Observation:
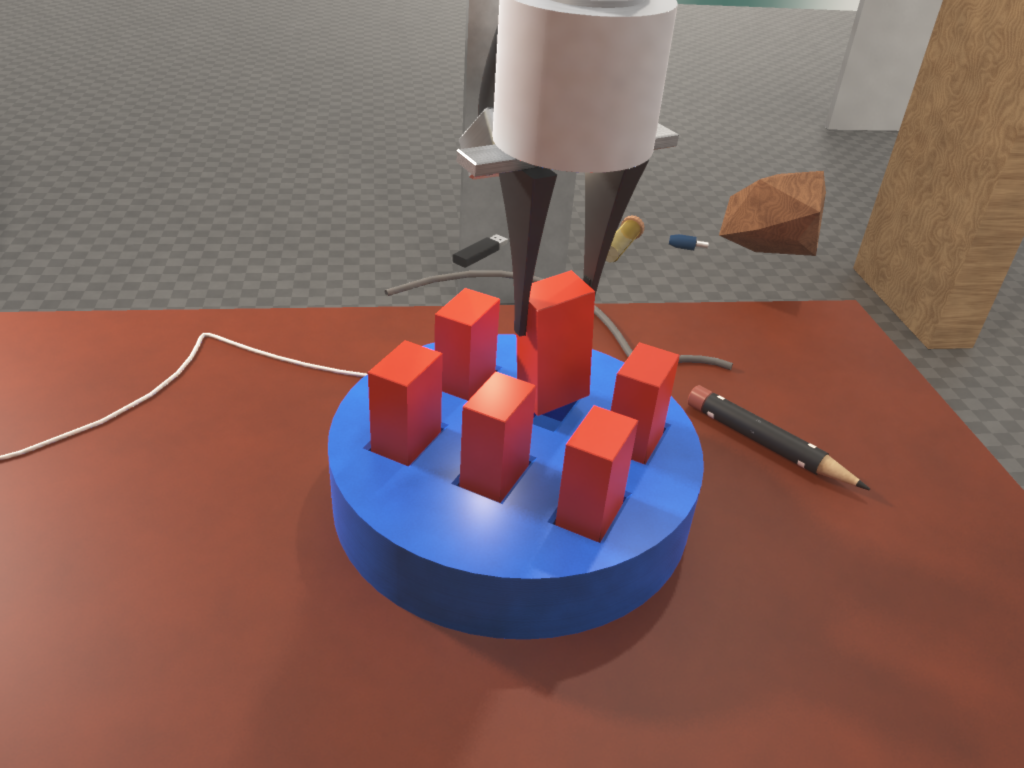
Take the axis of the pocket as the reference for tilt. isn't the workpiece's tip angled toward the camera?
no
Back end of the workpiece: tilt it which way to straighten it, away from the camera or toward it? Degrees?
Away from the camera, 5°
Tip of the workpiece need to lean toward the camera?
Yes
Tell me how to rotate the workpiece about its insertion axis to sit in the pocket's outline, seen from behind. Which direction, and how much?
Counterclockwise, 34 degrees
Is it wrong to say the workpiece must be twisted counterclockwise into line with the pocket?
No
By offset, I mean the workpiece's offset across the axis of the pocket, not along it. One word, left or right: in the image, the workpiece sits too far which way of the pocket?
right
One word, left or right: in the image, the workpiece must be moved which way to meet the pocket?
left
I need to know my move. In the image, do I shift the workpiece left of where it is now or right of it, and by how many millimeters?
Left of it, 3 mm
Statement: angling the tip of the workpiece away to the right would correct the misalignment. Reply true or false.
false
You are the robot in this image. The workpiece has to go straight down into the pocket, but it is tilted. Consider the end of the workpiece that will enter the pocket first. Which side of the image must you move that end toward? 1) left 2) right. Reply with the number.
1
